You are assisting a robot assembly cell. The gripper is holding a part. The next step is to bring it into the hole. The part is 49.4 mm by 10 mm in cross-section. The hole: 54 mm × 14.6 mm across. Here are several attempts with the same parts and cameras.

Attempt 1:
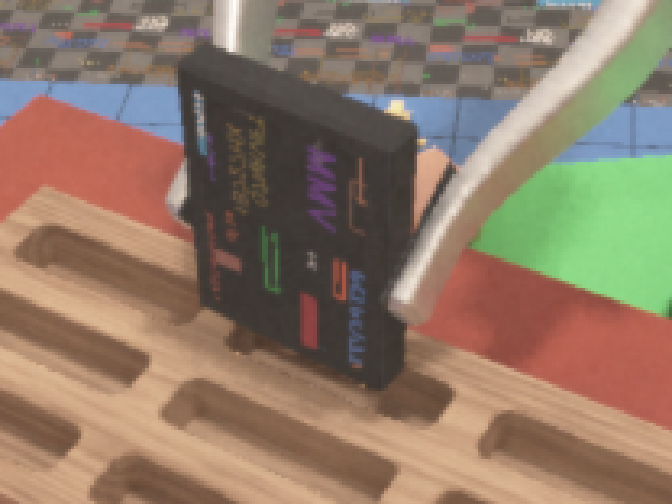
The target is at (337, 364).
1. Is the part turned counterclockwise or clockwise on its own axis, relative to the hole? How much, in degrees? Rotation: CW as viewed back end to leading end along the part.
clockwise, 2°
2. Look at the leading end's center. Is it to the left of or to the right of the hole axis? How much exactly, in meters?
left, 0.0076 m
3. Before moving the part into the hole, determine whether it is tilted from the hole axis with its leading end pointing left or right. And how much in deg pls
left, 4°
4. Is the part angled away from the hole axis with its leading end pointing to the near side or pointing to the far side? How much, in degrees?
near side, 2°
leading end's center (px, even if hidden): (299, 339)

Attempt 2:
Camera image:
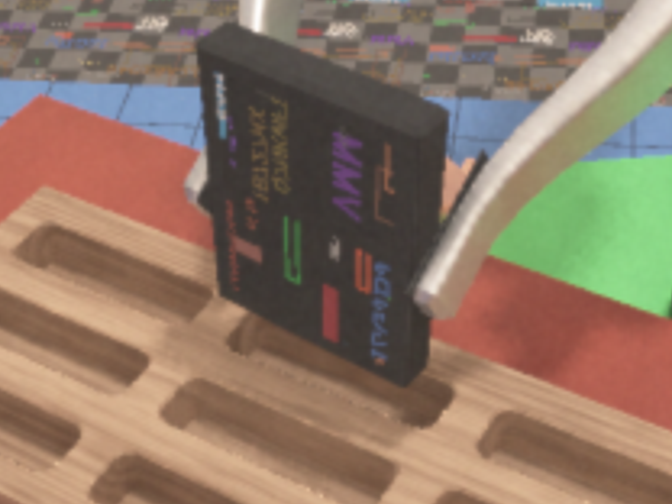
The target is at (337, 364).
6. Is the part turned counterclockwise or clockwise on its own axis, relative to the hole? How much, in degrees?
clockwise, 3°
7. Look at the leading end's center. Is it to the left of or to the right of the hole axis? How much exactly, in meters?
left, 0.0029 m
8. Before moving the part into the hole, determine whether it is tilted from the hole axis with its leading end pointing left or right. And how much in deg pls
left, 4°
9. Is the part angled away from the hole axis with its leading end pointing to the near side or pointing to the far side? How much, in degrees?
near side, 1°
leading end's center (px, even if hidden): (320, 331)

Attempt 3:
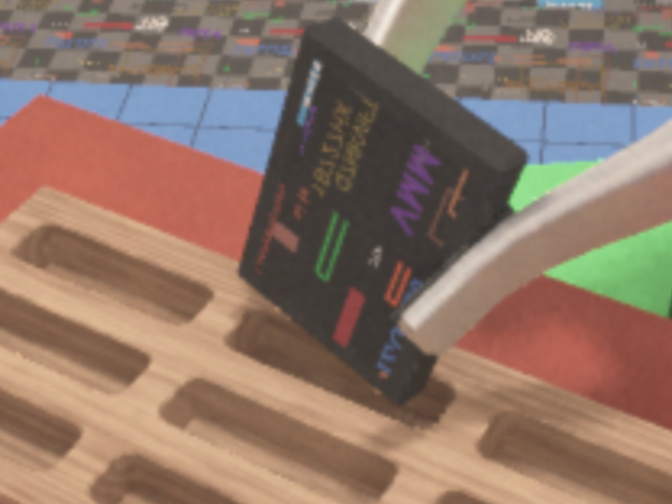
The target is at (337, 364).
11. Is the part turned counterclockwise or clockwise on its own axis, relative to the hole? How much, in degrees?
clockwise, 10°
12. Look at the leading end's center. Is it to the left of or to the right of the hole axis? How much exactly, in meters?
left, 0.0015 m
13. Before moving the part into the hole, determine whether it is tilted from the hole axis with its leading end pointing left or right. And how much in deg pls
left, 19°
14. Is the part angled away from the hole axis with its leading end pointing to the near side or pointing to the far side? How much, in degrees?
near side, 3°
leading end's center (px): (327, 334)

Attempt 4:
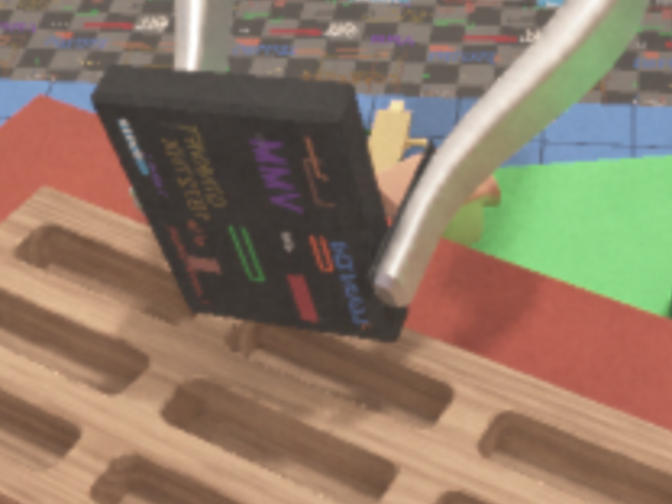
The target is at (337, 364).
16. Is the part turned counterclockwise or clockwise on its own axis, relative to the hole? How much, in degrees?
counterclockwise, 11°
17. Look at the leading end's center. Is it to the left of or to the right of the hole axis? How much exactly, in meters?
left, 0.0075 m
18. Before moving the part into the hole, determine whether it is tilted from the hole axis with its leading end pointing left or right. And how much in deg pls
right, 9°
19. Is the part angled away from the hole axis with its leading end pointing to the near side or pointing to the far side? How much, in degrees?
far side, 5°
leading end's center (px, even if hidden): (297, 313)

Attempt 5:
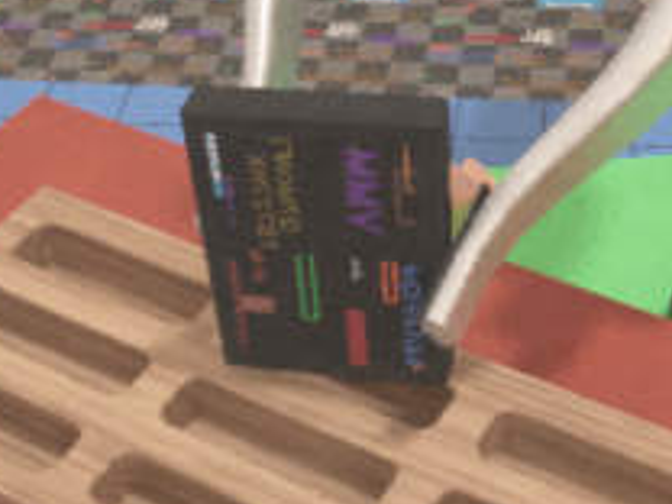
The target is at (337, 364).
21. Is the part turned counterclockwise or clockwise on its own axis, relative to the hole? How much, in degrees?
counterclockwise, 18°
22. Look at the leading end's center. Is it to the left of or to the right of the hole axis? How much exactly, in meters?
right, 0.0003 m
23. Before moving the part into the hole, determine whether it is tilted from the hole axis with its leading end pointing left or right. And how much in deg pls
right, 1°
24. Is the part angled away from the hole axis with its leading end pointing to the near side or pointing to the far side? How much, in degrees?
near side, 7°
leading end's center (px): (338, 365)

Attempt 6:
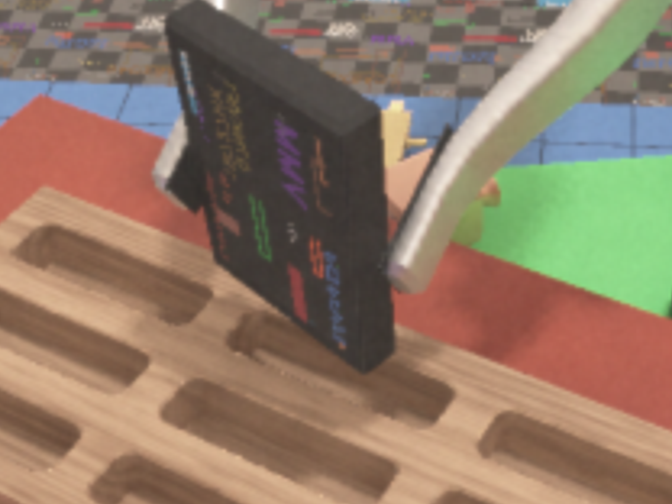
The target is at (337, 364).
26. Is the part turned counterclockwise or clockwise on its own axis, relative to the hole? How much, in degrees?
clockwise, 16°
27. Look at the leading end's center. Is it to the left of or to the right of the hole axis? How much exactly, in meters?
left, 0.0064 m
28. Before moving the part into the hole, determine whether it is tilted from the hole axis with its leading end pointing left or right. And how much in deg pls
right, 1°
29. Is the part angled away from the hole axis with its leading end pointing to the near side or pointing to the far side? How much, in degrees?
far side, 2°
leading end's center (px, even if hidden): (302, 307)

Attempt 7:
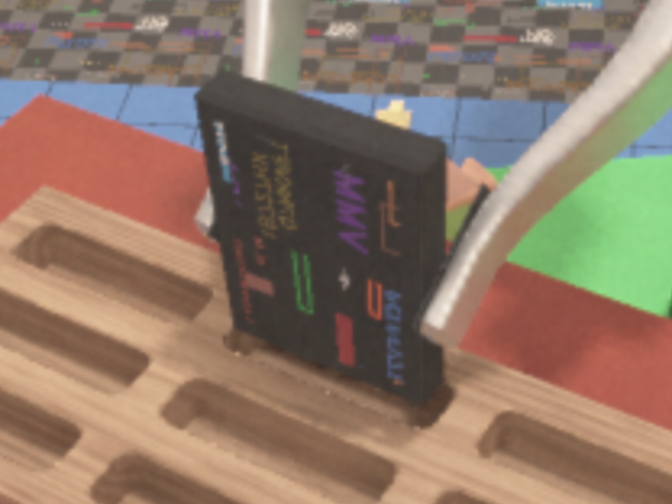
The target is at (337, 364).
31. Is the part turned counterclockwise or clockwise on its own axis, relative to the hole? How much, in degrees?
0°
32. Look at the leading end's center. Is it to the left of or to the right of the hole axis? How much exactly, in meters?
0.0000 m
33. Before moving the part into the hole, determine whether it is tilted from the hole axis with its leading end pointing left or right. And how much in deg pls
0°
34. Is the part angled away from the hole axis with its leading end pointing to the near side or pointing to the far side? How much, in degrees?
0°
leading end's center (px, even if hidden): (336, 355)
